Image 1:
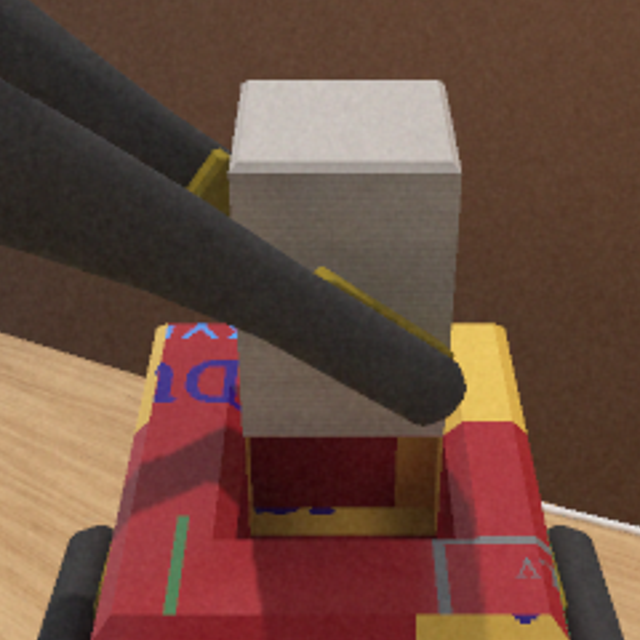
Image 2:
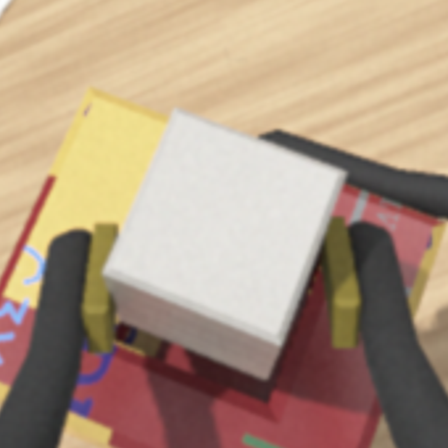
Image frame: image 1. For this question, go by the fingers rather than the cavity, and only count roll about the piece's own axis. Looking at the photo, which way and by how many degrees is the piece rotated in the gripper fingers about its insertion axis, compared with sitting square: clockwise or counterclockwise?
clockwise, 23.2°
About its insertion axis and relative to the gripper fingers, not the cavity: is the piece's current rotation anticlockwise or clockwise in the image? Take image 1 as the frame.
clockwise
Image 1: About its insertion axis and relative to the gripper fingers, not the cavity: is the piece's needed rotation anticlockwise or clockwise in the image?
anticlockwise
